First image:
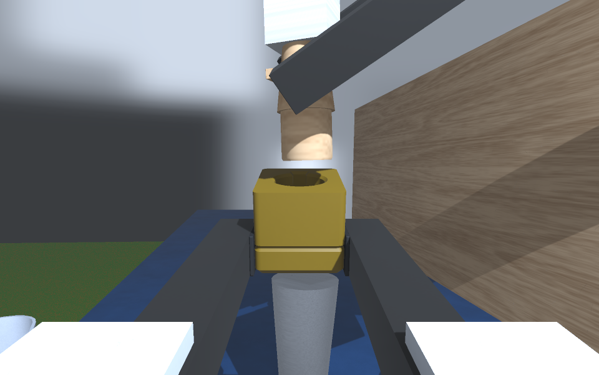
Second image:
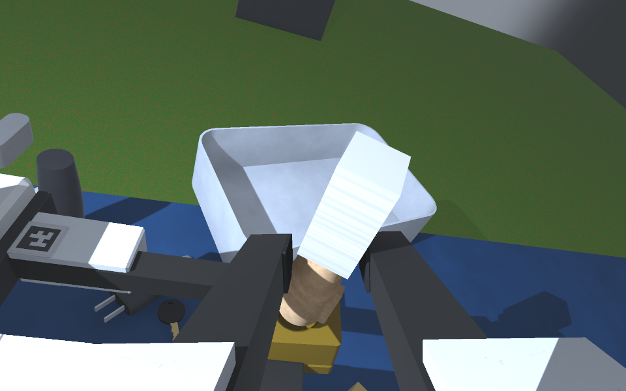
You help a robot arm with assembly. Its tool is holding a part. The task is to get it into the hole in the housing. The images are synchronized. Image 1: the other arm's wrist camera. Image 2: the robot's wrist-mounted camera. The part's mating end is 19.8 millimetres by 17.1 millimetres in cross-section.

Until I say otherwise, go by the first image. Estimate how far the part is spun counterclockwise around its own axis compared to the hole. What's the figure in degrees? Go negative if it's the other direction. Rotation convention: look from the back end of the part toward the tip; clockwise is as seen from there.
-20
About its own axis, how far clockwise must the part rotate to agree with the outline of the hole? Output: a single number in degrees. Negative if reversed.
-20
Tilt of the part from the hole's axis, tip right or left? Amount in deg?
2° right
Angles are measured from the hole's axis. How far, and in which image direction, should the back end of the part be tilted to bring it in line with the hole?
2° to the right
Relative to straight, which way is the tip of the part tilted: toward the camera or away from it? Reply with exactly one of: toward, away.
toward
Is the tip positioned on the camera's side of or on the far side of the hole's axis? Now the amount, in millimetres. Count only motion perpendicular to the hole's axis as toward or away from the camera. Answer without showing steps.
0.3 mm to the camera's side
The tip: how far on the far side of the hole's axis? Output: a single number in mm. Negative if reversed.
-0.3
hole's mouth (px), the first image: (299, 179)
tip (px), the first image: (307, 160)
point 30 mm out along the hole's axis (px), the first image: (299, 87)
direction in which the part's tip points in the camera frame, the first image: [0.03, 1.00, 0.07]
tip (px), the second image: (298, 306)
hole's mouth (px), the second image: (298, 309)
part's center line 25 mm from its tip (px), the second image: (319, 266)
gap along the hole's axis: 6.6 mm
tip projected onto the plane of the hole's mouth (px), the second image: (297, 315)
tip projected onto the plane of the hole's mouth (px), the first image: (307, 179)
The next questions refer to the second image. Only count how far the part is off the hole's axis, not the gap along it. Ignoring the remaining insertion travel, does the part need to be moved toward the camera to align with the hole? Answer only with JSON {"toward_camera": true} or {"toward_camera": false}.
{"toward_camera": false}
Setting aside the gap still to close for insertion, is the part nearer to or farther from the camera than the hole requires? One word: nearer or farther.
nearer
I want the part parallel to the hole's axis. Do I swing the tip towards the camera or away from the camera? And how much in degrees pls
3° away
